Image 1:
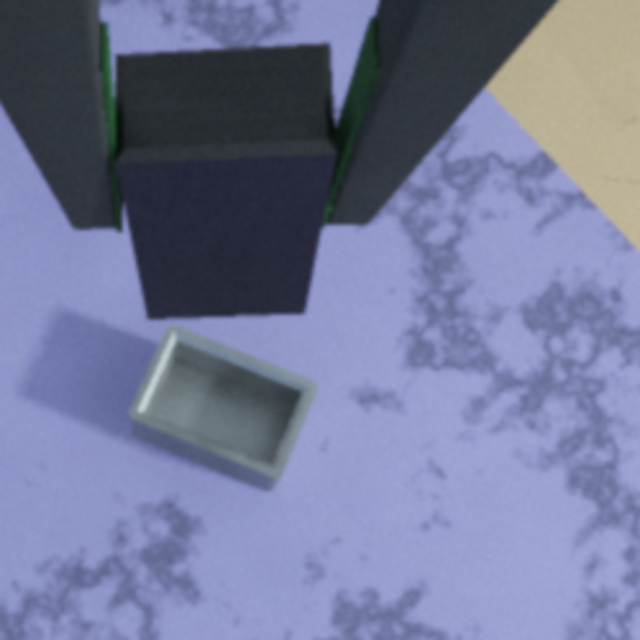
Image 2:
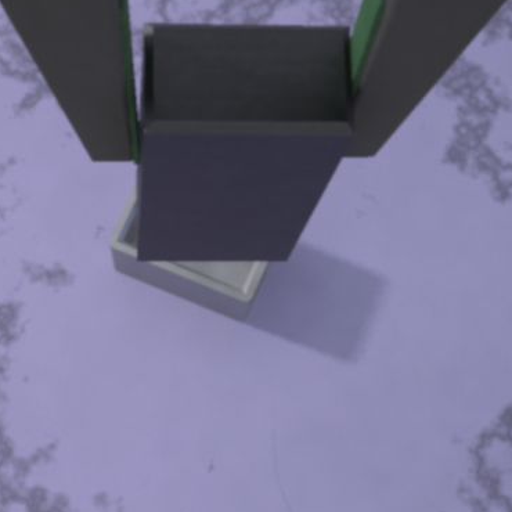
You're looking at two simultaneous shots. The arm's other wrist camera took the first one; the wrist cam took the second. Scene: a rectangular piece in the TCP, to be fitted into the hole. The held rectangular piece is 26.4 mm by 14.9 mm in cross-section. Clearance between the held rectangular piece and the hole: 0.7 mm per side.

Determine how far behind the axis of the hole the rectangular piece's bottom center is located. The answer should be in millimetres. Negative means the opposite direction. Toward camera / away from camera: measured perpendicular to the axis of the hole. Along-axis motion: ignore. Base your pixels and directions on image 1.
12
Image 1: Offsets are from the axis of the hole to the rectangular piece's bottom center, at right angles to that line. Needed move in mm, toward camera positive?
12 mm
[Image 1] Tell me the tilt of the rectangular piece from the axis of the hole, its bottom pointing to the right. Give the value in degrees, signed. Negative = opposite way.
4
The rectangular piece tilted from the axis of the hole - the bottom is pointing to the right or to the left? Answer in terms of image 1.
Right
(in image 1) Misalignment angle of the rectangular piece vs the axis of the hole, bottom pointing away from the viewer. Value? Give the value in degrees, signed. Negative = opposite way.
-1
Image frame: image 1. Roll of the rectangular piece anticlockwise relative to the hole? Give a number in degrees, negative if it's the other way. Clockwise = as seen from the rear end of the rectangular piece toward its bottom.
24
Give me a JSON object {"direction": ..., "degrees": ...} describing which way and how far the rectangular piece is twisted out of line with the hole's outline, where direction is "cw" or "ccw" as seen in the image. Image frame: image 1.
{"direction": "ccw", "degrees": 24}
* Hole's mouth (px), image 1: [223, 400]
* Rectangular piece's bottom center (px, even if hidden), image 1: [224, 278]
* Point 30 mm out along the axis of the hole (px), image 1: [233, 353]
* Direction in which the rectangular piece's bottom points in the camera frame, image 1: [0.07, 0.21, 0.98]
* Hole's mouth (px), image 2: [197, 230]
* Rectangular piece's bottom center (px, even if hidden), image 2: [210, 223]
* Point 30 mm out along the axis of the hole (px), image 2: [200, 171]
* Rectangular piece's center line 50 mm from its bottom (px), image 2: [245, 89]
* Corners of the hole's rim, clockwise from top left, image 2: [153, 173], [272, 221], [242, 288], [122, 238]
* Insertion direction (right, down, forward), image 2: [0.01, 0.19, 0.98]
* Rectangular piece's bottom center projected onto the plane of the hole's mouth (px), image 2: [205, 283]
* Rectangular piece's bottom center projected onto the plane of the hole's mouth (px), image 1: [215, 342]
